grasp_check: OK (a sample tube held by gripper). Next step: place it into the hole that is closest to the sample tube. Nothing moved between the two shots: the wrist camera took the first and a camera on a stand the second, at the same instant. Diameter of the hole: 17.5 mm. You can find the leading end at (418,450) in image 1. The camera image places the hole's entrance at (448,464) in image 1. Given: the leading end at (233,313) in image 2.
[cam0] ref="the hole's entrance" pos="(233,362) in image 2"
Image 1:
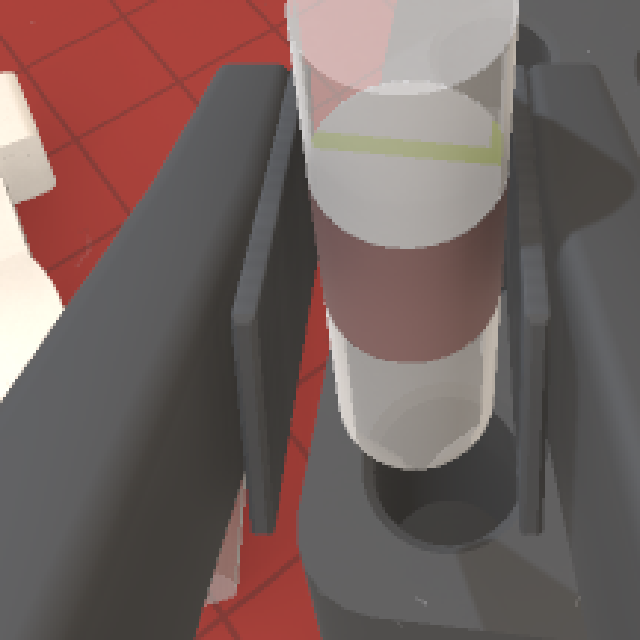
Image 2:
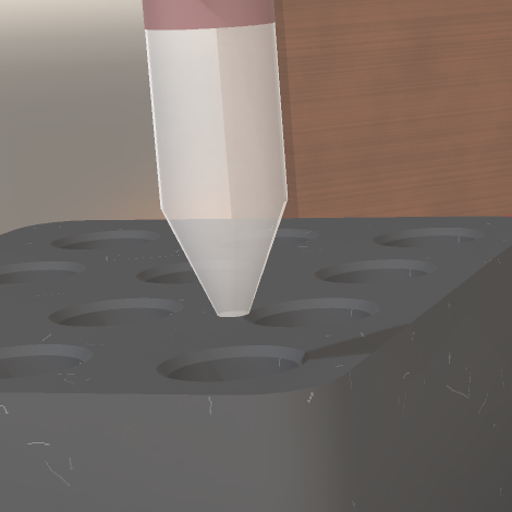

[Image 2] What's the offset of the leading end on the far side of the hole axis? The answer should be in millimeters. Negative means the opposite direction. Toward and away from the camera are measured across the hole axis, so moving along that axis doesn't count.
-3.6
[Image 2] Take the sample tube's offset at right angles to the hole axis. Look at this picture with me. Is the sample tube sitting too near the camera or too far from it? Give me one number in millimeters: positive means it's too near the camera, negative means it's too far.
+3.6 mm
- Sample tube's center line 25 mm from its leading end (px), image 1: (414,343)
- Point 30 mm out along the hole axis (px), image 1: (446,339)
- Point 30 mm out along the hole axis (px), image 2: (214,136)
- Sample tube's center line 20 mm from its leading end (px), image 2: (221,160)
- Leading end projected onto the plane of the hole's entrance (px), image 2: (237,368)
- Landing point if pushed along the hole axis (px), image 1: (419,477)
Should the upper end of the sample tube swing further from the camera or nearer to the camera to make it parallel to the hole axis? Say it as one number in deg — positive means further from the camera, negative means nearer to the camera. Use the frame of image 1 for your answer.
0.0
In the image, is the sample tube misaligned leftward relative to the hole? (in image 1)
Yes
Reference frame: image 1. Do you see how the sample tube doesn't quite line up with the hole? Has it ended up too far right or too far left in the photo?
It's ended up too far left.
